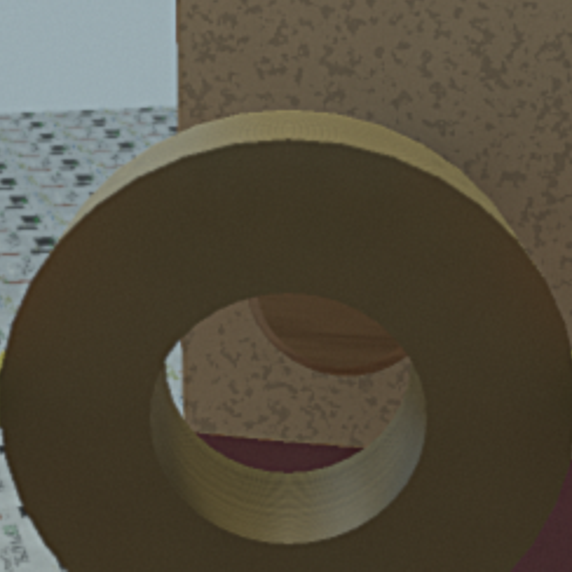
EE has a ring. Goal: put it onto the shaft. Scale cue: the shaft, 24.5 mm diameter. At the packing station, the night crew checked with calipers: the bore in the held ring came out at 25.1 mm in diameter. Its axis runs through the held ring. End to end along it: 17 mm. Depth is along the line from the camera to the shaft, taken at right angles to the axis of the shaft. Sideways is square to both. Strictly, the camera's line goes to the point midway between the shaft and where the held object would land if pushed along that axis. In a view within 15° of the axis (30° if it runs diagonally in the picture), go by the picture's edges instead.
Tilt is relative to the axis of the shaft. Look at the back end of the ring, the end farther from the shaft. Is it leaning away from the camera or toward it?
Toward it
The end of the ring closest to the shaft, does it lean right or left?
It leans left.
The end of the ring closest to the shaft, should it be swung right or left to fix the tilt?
It should be swung right.
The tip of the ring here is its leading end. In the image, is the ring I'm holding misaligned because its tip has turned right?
No
